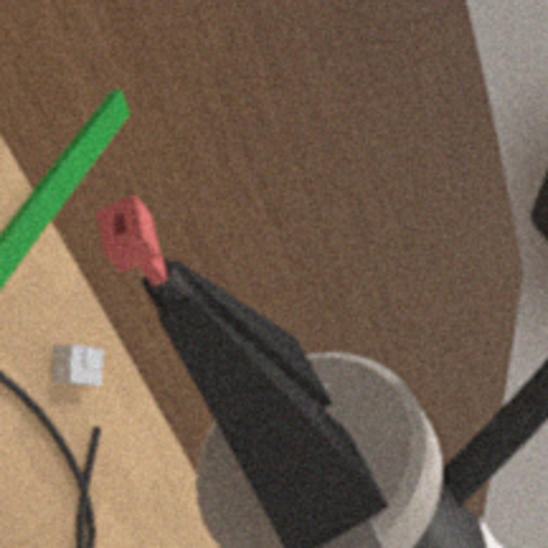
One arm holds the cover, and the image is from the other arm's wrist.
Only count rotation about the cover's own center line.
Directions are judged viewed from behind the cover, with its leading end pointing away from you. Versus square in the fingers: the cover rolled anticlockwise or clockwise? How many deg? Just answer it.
Anticlockwise, 12°
